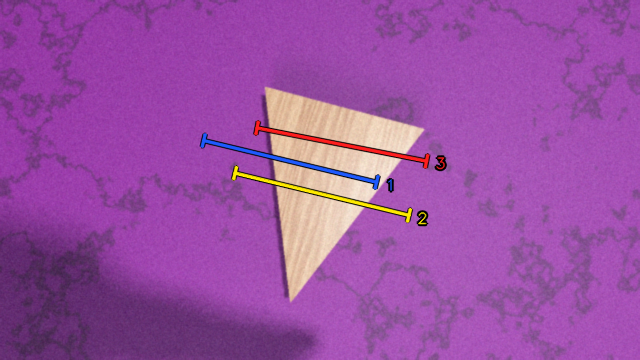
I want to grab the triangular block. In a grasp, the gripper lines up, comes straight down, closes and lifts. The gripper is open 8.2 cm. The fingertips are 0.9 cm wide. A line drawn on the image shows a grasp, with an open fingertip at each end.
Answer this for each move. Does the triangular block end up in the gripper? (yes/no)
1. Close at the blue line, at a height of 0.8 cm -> no
